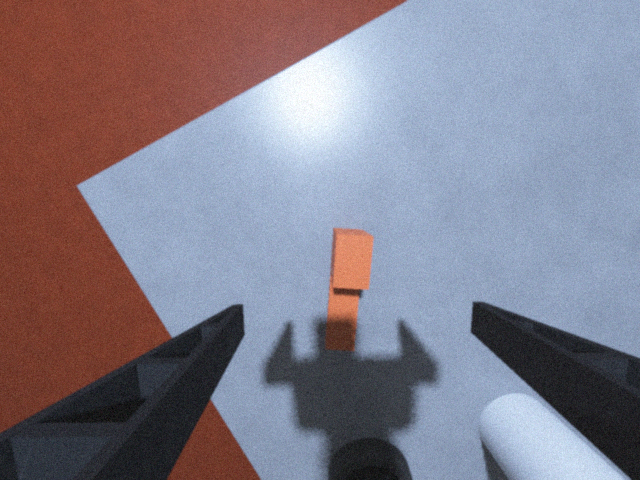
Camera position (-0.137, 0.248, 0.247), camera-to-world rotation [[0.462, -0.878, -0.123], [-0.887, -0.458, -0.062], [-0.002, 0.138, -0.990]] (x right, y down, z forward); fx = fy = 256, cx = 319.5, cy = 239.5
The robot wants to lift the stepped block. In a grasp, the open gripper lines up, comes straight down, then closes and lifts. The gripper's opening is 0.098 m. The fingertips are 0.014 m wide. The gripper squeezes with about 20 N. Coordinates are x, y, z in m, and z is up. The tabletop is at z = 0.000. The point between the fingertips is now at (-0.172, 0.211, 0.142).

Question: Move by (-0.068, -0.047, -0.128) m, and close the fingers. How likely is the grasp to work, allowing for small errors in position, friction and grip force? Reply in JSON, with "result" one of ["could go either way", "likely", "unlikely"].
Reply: {"result": "could go either way"}
